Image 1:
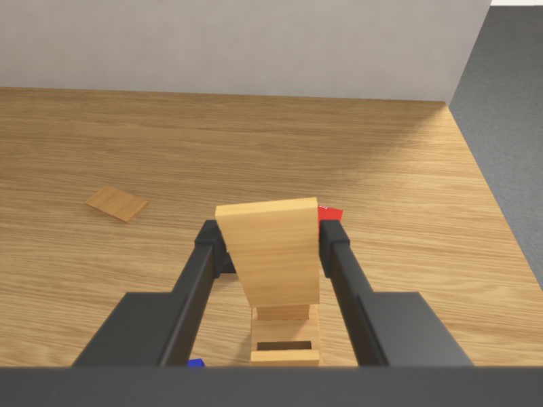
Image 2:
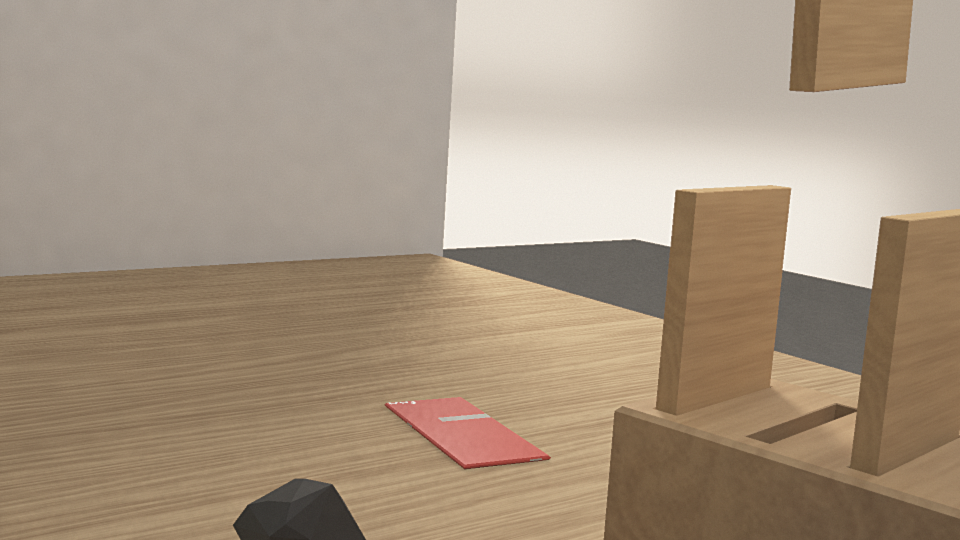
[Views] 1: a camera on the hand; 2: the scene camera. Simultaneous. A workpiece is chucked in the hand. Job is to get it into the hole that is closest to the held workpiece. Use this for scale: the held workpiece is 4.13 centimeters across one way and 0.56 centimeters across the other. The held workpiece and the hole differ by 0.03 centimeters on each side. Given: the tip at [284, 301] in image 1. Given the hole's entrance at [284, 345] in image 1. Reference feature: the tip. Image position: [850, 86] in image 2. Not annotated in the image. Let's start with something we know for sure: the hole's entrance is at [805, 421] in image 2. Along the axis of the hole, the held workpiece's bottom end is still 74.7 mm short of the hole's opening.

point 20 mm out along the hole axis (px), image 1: [283, 335]
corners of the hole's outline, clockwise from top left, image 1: [257, 342], [310, 340], [311, 349], [256, 350]
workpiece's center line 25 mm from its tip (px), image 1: [280, 280]
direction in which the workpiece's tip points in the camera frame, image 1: [0.12, 0.69, 0.71]
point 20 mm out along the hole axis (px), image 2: [815, 335]
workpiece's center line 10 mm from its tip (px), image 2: [854, 38]
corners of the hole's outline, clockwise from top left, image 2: [743, 435], [836, 403], [860, 409], [769, 443]
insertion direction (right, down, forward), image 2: [-0.06, 0.98, 0.17]
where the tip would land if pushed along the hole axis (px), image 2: [811, 422]
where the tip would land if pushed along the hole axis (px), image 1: [285, 347]

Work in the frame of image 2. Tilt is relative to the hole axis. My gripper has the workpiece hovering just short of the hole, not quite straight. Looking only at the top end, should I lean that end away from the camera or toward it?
Away from the camera.

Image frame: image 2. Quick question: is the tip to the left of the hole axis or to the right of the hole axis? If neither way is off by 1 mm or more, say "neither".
right

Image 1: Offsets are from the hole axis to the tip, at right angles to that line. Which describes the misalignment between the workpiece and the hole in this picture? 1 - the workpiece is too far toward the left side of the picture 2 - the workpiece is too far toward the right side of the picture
2

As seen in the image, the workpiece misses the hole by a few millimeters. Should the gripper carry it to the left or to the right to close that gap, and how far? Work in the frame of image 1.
To the left, 1 mm

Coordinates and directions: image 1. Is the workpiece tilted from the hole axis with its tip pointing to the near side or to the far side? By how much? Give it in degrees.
0 degrees
